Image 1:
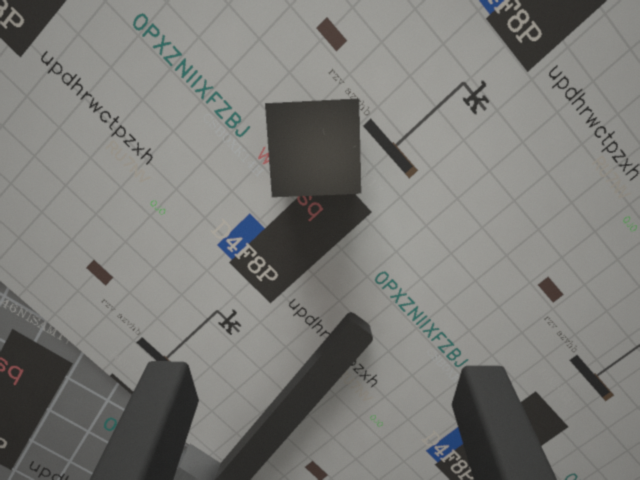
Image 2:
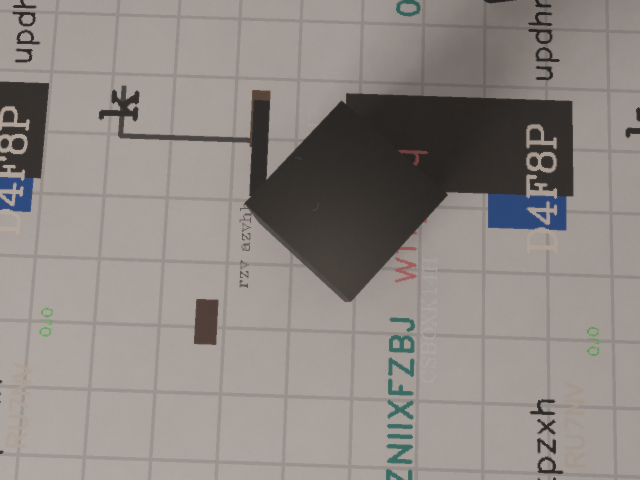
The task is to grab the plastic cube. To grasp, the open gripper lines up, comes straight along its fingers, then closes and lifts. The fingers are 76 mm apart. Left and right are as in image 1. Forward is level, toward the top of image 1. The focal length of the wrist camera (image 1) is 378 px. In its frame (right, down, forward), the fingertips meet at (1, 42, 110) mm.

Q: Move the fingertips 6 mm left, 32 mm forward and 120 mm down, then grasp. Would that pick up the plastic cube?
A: No

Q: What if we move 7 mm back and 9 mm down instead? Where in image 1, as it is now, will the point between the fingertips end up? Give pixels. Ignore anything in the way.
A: (324, 388)

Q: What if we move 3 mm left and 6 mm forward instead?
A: (315, 366)

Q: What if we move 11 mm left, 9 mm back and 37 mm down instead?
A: (297, 349)

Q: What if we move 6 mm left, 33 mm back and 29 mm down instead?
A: (309, 417)

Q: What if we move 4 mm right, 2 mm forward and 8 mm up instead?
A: (340, 394)

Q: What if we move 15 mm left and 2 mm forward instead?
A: (273, 378)

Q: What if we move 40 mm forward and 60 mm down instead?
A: (326, 216)
